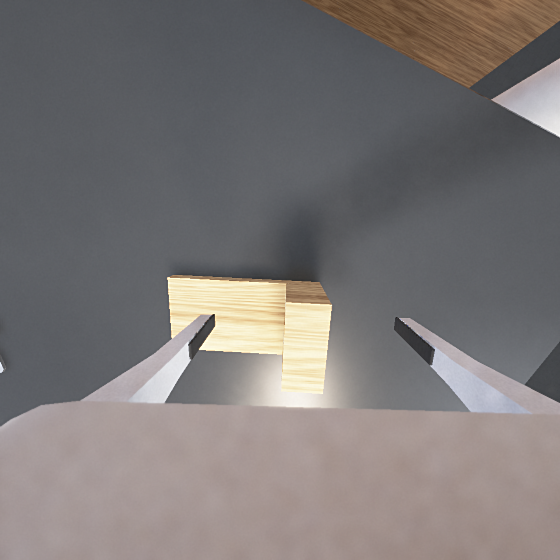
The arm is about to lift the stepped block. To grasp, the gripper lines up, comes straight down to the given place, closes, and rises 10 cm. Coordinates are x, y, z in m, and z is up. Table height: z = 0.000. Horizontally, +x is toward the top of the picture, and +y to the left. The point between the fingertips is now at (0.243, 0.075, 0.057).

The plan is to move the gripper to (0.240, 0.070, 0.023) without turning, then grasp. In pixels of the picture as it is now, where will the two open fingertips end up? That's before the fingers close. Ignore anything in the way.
(237, 304) and (379, 306)

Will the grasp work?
Yes.

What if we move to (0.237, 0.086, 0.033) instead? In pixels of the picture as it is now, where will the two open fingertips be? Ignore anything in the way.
(210, 313) and (360, 315)

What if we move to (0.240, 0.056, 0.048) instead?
(252, 317) and (420, 321)

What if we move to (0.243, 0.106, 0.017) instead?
(190, 297) and (326, 299)

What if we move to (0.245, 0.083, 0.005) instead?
(224, 290) and (353, 292)
